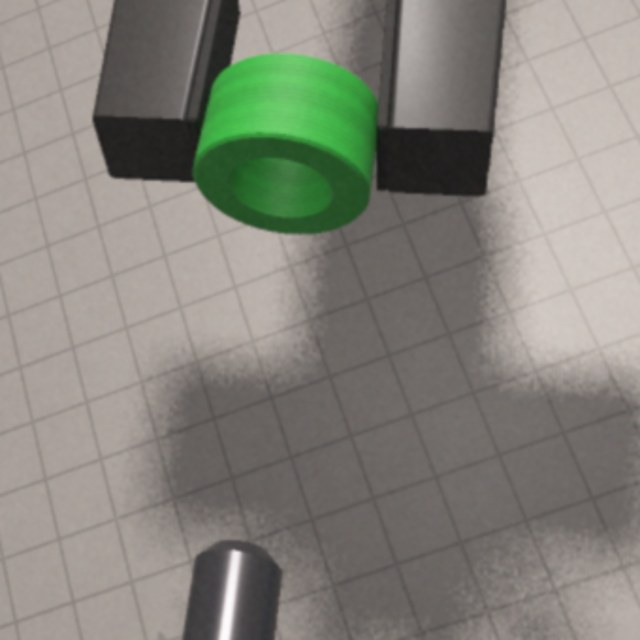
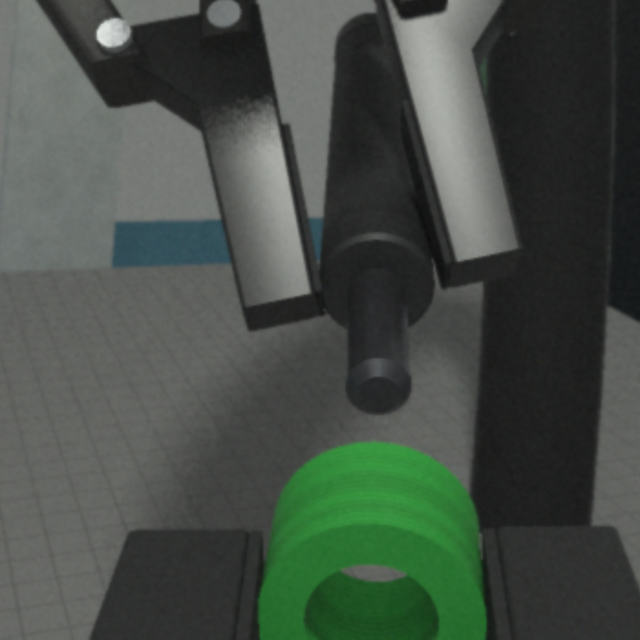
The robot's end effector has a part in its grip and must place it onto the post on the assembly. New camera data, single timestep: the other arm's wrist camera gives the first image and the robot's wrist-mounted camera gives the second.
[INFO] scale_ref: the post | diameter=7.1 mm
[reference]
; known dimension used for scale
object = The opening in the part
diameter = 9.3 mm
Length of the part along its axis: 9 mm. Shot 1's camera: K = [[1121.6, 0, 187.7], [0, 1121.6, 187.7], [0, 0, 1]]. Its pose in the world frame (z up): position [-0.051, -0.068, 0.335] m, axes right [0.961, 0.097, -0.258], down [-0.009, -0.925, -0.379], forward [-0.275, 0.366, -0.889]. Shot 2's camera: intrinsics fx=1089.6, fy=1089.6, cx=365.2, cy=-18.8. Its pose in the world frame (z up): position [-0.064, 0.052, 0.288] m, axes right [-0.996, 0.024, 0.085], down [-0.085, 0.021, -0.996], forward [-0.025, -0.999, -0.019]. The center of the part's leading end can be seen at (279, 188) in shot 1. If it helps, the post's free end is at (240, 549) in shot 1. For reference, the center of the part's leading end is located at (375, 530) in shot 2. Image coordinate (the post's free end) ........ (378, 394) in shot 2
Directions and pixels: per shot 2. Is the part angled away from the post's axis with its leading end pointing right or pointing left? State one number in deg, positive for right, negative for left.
3
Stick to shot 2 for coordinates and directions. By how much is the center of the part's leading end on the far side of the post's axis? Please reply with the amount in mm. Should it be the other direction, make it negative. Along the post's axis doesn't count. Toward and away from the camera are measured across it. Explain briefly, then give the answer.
Shot 2: leading end at (375, 530), post at (378, 394)
Shot 1: leading end at (279, 188), post at (240, 549)
Let g be the gap along the axis, d the offset away from shot 2's camera, and s the offset to the right in shot 2
s ≈ -0.4 mm
In shot 2 it looks 9.7 mm out along the axis: 0.6 g + 0.8 d = 9.7
In shot 1 it looks 30.6 mm out along the axis: 0.95 g - 0.31 d - 0.04 s = 30.6
Solving: g = 29.0 mm, d = -9.7 mm
=> -9.7
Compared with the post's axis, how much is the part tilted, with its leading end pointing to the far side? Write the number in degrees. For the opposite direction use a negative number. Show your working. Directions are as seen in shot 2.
If it were straight, the part would be seen about 43° from end-on
It's seen about 40° from end-on
Its rear end leans 43 - 40 = 3° to the near side, so its leading end points to the far side
=> 3
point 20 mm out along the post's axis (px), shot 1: (269, 332)
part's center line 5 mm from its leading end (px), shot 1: (288, 143)
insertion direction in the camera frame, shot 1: [-0.16, 0.80, -0.58]
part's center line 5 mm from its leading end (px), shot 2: (373, 579)
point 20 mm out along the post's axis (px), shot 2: (381, 541)
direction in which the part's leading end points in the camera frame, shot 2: [0.04, -0.23, 0.97]
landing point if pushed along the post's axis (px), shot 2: (372, 314)
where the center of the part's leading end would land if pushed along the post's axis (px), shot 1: (235, 505)
